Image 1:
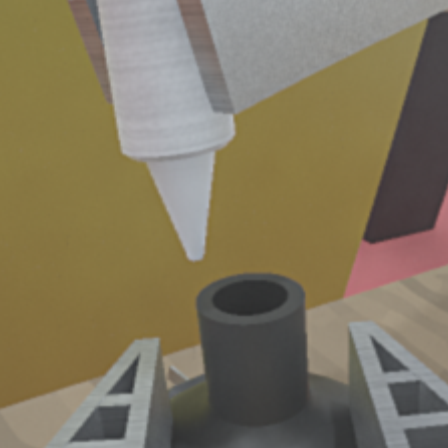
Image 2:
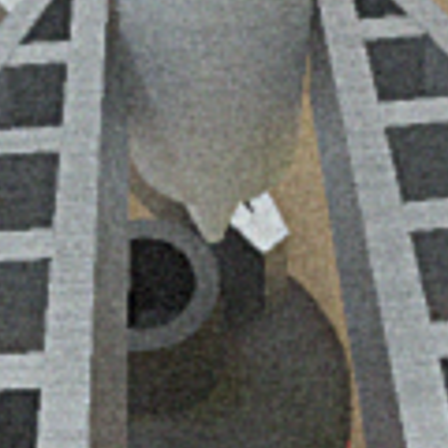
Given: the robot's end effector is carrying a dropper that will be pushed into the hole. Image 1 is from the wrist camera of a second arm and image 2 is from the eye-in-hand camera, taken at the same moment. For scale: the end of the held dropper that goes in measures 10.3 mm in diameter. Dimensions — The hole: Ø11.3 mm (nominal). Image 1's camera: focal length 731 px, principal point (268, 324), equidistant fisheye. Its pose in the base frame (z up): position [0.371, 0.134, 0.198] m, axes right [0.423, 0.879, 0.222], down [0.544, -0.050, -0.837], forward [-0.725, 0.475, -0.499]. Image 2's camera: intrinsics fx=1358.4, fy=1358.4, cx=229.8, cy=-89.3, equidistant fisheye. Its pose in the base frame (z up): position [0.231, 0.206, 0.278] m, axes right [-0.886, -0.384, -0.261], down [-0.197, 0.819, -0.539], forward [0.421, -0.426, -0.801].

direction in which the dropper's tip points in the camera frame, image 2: [-0.02, 0.70, 0.72]
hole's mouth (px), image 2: (142, 282)
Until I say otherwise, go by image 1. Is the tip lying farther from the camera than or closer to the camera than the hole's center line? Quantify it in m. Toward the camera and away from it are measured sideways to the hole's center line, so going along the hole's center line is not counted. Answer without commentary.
farther, 0.003 m
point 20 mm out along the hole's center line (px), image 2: (123, 181)
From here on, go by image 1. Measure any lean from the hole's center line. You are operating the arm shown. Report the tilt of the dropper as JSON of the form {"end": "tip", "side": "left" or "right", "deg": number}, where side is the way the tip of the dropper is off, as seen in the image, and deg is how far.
{"end": "tip", "side": "right", "deg": 2.2}
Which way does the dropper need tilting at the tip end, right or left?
Left
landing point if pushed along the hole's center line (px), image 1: (200, 291)
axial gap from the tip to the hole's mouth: 0.006 m
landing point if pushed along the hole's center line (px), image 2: (215, 259)
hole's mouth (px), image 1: (250, 296)
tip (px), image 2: (212, 233)
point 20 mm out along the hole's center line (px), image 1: (239, 166)
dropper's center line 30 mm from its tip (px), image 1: (165, 55)
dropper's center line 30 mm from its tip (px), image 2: (214, 54)
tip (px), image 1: (196, 257)
